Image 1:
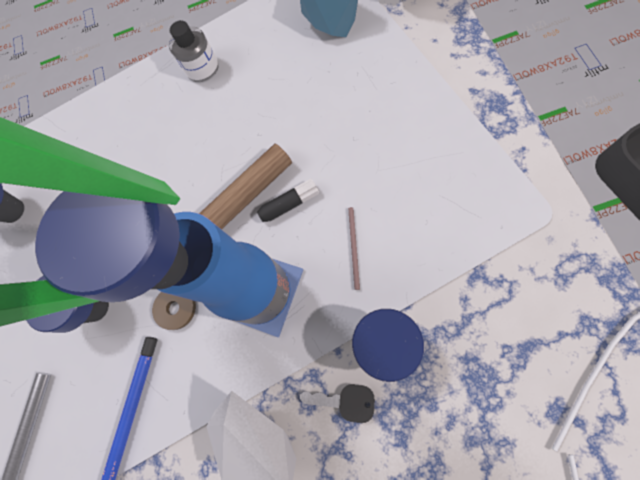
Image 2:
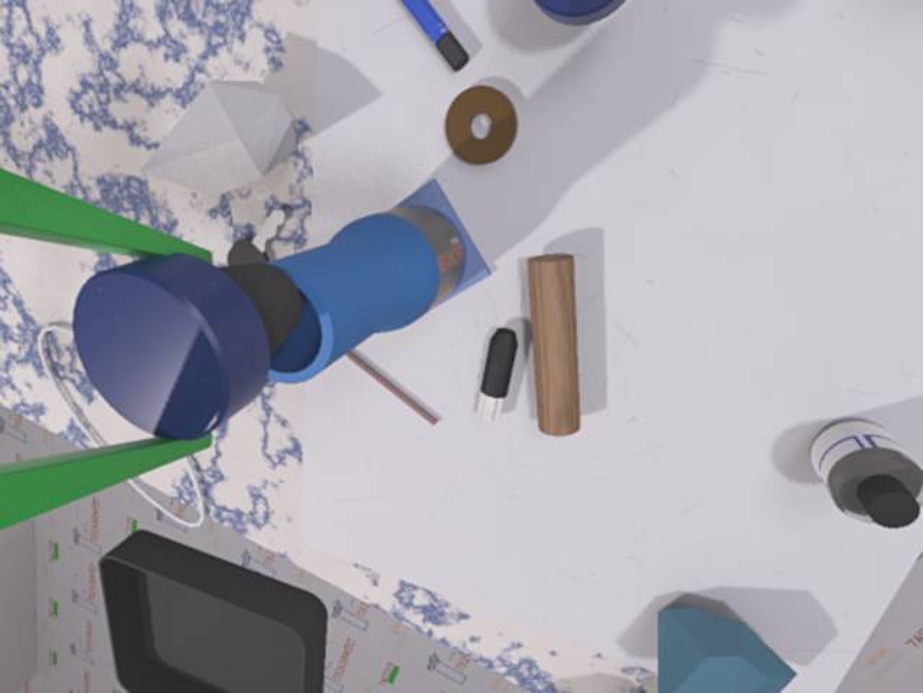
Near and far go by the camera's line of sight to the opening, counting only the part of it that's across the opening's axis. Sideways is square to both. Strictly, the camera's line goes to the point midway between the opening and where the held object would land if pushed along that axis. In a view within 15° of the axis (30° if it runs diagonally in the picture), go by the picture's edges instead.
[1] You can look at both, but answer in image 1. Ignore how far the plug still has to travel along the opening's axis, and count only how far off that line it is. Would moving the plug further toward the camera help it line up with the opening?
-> Yes
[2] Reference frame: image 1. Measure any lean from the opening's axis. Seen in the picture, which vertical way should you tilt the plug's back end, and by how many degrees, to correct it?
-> Down, 2°
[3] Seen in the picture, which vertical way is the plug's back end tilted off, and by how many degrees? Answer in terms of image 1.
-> Up, 2°
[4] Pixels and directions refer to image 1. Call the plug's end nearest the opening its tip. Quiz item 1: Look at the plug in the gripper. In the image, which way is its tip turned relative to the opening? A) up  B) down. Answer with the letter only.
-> B
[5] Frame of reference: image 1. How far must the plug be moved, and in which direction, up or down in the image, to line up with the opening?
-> 7.6 mm up
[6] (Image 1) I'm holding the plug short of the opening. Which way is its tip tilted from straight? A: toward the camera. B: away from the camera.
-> B
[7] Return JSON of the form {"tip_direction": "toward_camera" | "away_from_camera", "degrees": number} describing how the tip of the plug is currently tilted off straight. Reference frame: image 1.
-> {"tip_direction": "away_from_camera", "degrees": 2}
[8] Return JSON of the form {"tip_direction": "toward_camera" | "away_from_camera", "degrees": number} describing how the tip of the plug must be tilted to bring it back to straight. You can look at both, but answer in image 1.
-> {"tip_direction": "toward_camera", "degrees": 2}
